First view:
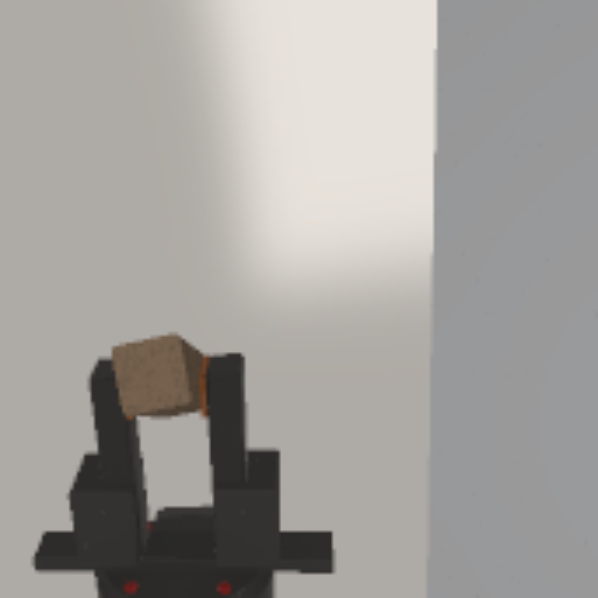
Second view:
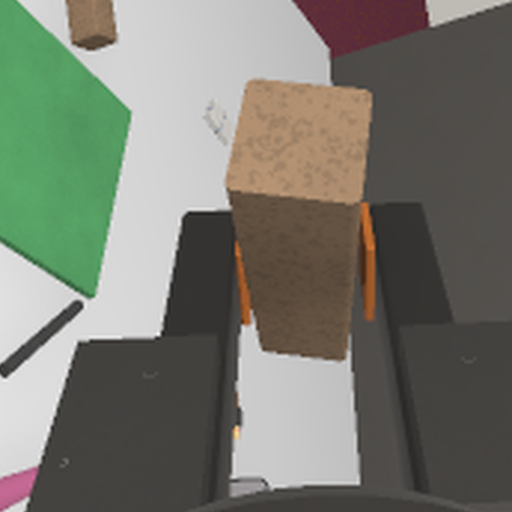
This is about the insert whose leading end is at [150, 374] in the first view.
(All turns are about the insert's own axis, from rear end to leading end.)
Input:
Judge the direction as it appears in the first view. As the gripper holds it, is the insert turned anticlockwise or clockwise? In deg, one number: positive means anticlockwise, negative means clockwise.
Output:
9.9
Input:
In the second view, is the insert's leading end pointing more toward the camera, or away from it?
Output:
away
